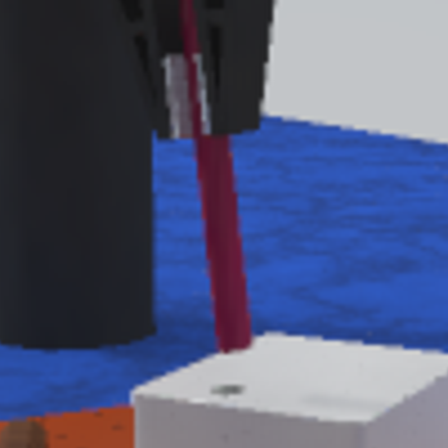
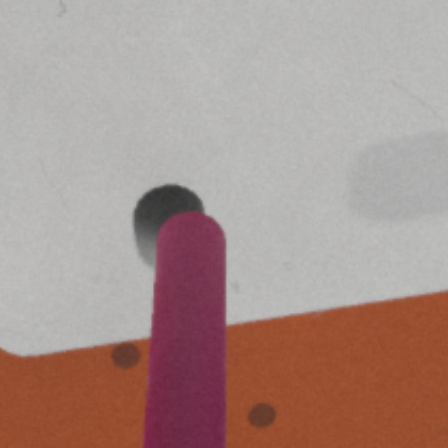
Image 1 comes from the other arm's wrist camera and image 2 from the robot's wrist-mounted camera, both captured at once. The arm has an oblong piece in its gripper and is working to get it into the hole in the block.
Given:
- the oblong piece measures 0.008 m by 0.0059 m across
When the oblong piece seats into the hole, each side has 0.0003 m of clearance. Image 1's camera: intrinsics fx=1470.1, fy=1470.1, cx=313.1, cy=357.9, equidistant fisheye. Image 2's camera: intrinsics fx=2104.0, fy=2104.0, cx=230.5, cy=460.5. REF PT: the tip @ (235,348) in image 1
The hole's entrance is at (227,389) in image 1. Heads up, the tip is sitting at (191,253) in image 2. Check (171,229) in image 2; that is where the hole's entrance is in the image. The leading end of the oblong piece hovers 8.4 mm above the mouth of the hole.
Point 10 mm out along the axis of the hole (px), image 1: (227,341)
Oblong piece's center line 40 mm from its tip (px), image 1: (213,151)
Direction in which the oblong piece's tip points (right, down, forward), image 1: [0.10, 0.98, 0.19]
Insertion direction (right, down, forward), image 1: [0.00, 0.97, 0.24]
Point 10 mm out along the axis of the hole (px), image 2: (181,277)
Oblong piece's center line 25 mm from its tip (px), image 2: (186,399)
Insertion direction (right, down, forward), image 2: [-0.11, -0.50, 0.86]
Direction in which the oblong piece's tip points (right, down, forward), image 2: [0.00, -0.52, 0.85]
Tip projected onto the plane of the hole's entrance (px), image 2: (182,214)
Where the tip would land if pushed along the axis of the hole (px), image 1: (236,388)
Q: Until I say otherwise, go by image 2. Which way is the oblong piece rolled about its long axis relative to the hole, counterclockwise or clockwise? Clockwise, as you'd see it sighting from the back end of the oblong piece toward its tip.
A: Clockwise
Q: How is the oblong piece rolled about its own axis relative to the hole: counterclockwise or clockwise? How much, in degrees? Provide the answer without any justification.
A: Clockwise, 6.6°
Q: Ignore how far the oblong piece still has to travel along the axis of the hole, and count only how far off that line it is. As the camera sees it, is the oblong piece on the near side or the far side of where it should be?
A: the near side
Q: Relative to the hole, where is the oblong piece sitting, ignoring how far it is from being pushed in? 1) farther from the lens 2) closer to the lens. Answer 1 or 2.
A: 2
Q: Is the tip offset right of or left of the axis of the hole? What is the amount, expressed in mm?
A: Right, 1.3 mm
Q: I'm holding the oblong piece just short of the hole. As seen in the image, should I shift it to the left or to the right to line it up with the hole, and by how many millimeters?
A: To the left, 1.3 mm
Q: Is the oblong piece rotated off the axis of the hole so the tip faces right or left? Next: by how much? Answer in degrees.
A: Right, 6.7°
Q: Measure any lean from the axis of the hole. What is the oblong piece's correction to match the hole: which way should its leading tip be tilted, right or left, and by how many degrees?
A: Left, 6.7 degrees
